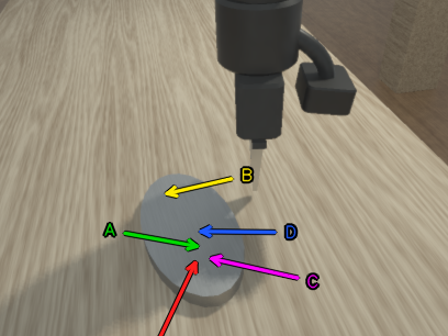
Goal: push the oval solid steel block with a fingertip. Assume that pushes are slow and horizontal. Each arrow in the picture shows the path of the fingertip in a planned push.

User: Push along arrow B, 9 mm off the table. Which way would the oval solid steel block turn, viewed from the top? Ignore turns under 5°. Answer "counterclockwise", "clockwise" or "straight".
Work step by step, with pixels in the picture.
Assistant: The push goes from (231, 178) to (167, 193).
In the picture, it goes mostly left.
The center of mass is at (190, 230).
The push's line passes above the center of mass.
Pushing left, above the center of mass, turns it counterclockwise.
Answer: counterclockwise
